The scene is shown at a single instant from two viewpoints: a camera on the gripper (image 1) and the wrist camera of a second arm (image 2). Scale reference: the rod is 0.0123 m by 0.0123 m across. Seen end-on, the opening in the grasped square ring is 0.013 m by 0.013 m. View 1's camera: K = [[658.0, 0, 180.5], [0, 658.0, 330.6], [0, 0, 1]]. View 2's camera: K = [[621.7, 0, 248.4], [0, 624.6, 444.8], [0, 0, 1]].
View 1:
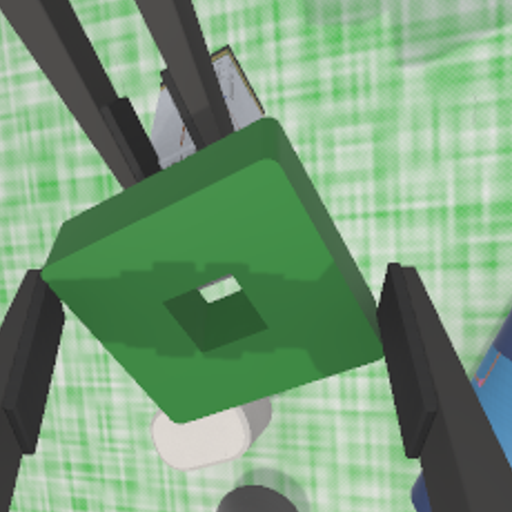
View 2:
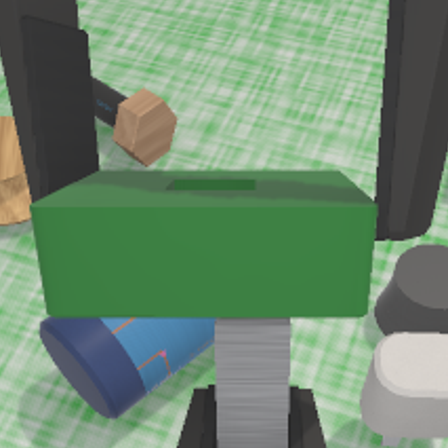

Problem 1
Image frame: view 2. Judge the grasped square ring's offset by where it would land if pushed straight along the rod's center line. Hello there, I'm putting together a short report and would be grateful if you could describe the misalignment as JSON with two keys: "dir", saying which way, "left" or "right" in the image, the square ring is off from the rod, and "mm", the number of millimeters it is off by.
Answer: {"dir": "left", "mm": 6.2}
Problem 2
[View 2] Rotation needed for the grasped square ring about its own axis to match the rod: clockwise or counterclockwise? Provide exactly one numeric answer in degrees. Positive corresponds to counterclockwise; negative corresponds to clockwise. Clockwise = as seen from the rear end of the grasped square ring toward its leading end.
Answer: -1
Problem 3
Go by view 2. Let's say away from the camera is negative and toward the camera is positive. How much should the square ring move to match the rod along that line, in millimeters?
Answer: -1.8 mm
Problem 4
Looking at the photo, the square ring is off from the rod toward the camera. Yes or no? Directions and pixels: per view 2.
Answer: Yes
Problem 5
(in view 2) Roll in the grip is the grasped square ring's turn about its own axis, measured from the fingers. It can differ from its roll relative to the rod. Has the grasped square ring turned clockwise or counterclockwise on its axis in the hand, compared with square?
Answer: Counterclockwise
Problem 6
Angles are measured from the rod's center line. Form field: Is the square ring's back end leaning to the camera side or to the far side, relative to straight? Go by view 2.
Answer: The back end leans 3° to the camera side.
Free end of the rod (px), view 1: (199, 265)
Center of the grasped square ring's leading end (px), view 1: (220, 266)
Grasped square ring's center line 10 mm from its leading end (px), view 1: (217, 301)
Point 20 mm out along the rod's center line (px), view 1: (193, 339)
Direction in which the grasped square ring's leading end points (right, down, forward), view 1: [0.10, -0.67, 0.73]
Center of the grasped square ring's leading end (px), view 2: (215, 276)
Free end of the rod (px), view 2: (253, 310)
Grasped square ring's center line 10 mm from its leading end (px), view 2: (213, 211)
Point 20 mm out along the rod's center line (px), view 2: (253, 181)
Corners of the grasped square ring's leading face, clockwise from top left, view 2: (109, 248), (333, 248), (370, 318), (42, 318)
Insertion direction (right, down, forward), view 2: [0.00, 0.90, 0.44]
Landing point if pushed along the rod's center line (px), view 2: (216, 313)
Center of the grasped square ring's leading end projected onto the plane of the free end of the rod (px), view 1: (221, 245)
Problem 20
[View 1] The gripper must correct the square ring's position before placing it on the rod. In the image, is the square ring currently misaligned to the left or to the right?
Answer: To the right
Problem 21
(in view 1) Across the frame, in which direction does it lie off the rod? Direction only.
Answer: right
